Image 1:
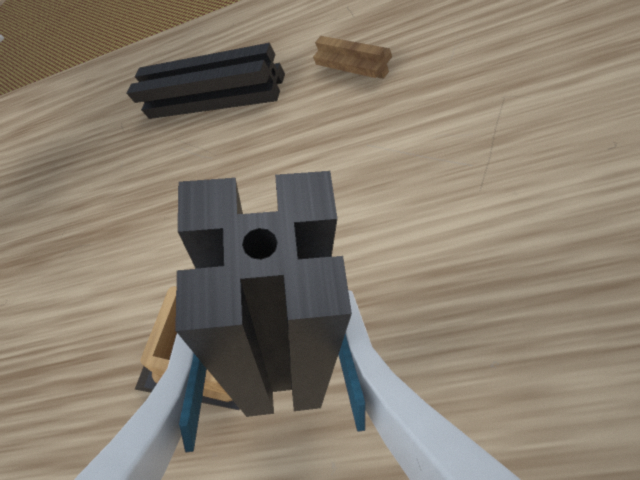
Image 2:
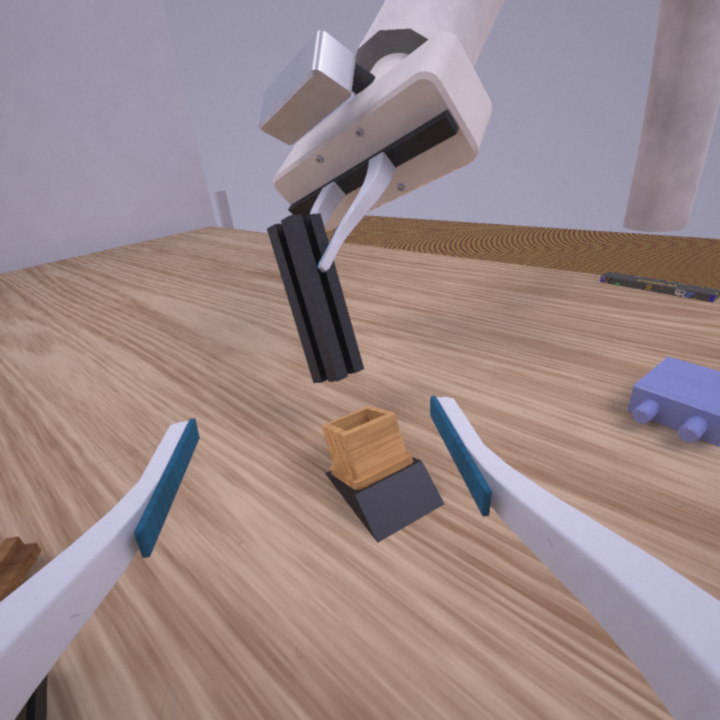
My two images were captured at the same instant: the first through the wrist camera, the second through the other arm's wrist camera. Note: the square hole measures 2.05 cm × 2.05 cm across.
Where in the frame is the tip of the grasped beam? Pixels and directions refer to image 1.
[281, 374]

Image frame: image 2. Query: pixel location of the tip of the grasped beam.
[338, 376]

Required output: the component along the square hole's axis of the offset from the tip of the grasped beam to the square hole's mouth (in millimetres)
16 mm

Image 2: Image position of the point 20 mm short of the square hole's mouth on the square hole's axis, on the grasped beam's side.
[345, 377]

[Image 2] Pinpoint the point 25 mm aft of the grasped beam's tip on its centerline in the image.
[325, 330]

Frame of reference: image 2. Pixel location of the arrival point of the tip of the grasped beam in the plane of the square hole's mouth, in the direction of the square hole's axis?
[347, 404]

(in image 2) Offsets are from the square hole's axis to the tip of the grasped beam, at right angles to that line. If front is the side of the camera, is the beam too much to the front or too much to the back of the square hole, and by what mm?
Too much to the back, 33 mm.

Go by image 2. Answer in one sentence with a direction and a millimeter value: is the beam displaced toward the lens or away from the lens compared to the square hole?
It is displaced 33 mm away from the lens.

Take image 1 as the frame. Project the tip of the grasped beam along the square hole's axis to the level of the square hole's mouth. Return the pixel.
[282, 384]

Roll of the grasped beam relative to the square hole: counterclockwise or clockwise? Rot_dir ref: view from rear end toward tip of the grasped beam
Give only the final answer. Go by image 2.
counterclockwise

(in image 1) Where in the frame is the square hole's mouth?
[194, 332]

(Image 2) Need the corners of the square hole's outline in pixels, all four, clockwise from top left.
[329, 423], [366, 408], [386, 413], [347, 431]

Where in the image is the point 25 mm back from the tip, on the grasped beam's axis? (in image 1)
[277, 353]

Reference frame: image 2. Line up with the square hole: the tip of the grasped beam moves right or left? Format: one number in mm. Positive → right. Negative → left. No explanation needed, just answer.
3

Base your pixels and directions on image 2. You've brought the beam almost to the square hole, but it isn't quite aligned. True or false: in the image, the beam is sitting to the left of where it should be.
True

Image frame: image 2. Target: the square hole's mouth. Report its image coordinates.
[357, 419]

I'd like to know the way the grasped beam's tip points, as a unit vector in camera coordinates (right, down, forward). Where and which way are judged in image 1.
[-0.04, 0.45, 0.89]

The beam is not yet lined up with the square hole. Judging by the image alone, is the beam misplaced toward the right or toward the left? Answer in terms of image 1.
Toward the right

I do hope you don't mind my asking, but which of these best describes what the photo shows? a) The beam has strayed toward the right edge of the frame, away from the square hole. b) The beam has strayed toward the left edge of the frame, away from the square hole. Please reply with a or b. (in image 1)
a
